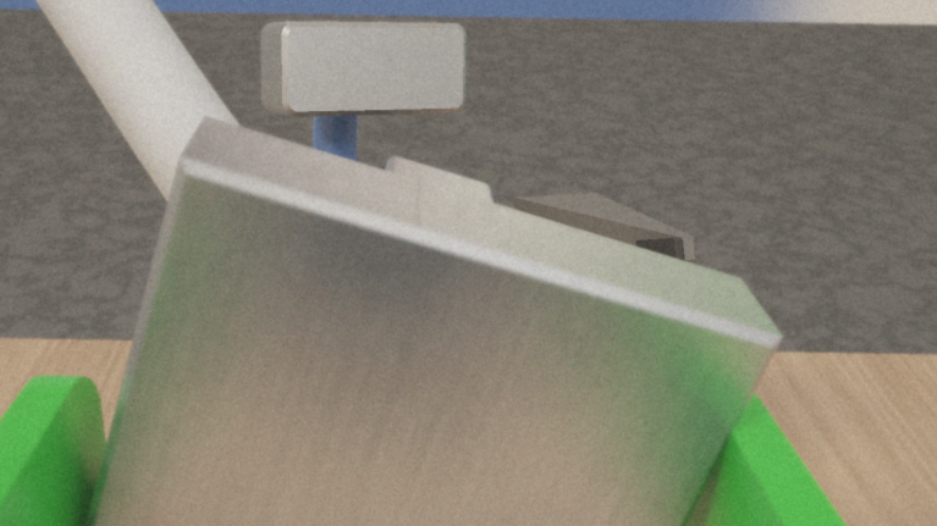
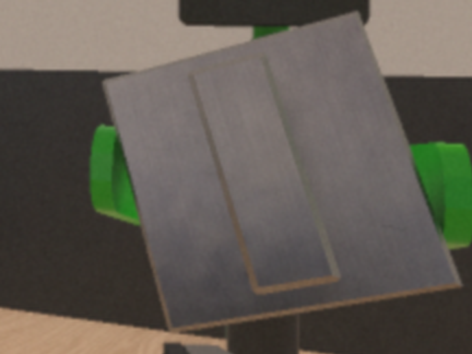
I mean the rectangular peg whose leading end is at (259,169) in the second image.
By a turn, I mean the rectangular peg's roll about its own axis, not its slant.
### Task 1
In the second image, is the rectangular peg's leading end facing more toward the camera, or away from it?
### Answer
Toward
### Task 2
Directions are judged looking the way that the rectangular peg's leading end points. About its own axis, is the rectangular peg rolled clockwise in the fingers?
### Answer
Yes
